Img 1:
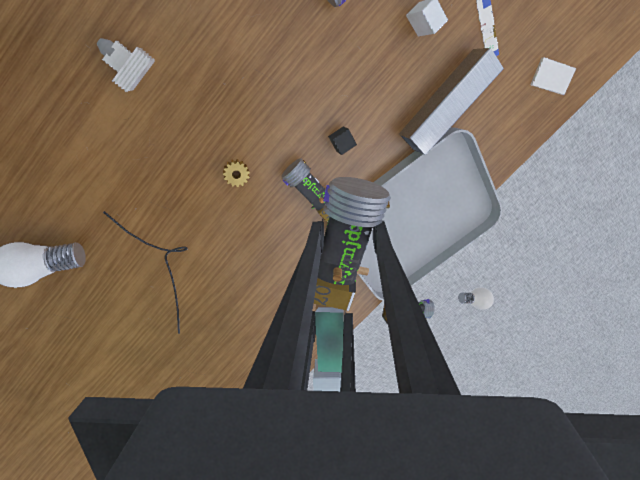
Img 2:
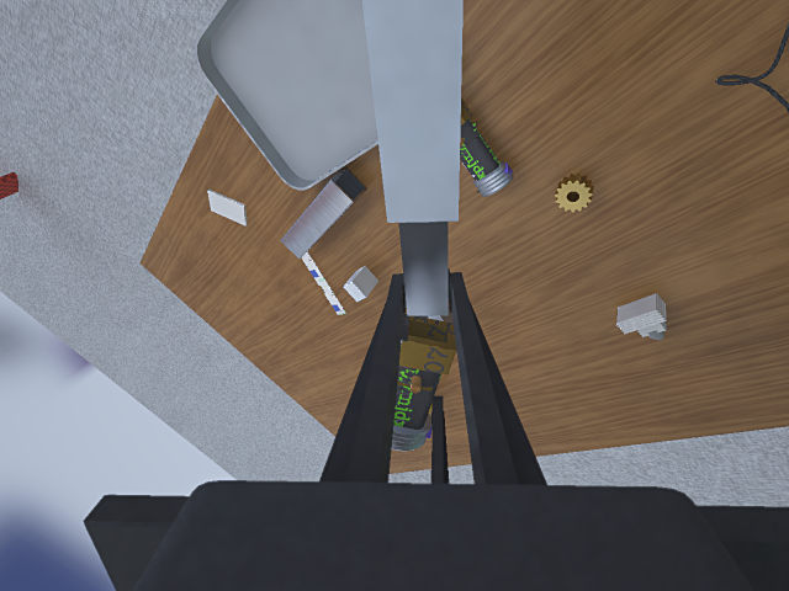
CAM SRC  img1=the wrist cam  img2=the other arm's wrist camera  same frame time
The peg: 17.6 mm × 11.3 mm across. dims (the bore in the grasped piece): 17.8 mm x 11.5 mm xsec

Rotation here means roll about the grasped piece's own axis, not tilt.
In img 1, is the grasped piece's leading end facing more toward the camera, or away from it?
away
